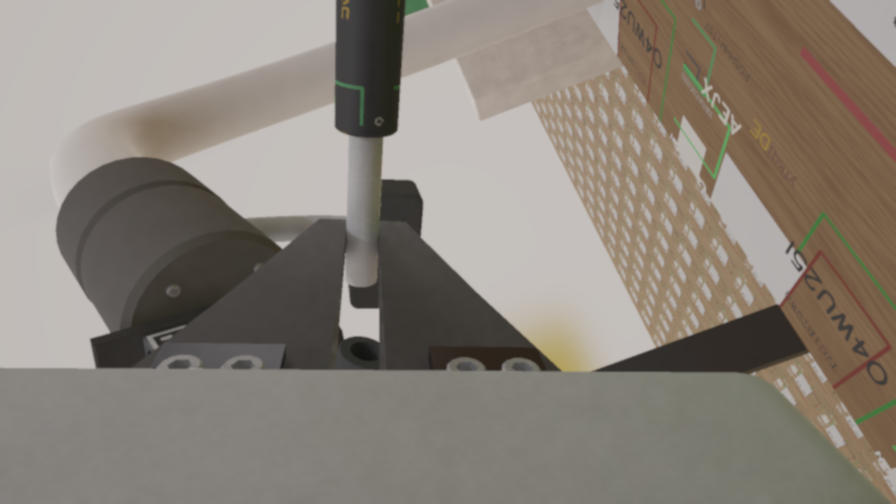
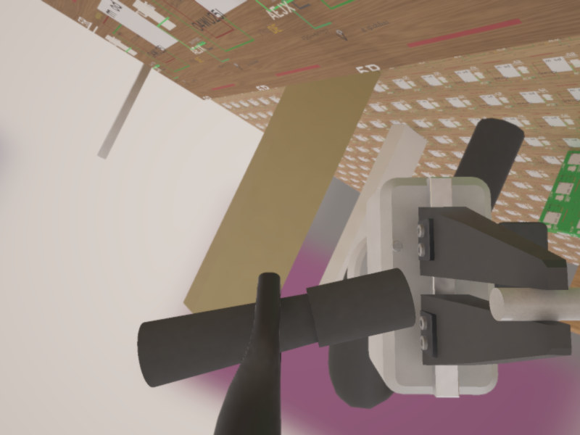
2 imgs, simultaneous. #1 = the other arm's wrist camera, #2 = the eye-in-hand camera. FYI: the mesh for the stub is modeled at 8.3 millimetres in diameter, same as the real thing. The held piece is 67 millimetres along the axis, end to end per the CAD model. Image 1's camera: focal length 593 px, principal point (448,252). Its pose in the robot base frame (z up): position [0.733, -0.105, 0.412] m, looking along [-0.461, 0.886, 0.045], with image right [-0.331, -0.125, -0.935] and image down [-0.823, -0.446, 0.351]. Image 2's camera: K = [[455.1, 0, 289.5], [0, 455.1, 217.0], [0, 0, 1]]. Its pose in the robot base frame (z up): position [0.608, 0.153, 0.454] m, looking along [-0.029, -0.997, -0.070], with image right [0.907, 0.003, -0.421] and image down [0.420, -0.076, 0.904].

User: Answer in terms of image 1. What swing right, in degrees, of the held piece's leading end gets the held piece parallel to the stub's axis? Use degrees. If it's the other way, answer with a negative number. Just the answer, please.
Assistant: -12
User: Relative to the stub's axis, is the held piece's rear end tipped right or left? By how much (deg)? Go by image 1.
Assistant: left, 12°
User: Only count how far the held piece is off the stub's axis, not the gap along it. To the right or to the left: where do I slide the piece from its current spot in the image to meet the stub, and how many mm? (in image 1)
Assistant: To the left, 2.0 mm
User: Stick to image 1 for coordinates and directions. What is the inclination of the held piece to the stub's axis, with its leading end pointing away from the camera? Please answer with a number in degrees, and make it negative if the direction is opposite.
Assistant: 0
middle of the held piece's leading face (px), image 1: (365,351)
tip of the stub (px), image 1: (361,279)
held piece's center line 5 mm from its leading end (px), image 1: (361,365)
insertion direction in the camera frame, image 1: [0.10, -0.89, -0.44]
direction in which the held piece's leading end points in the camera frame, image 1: [0.30, -0.87, -0.39]
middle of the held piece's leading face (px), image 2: (405,296)
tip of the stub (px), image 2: (496,304)
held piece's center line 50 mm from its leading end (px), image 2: (214,339)
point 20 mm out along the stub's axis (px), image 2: (418,304)
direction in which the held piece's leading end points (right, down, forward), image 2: [0.98, -0.22, 0.02]
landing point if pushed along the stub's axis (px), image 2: (496,296)
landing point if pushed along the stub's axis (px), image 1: (368,279)
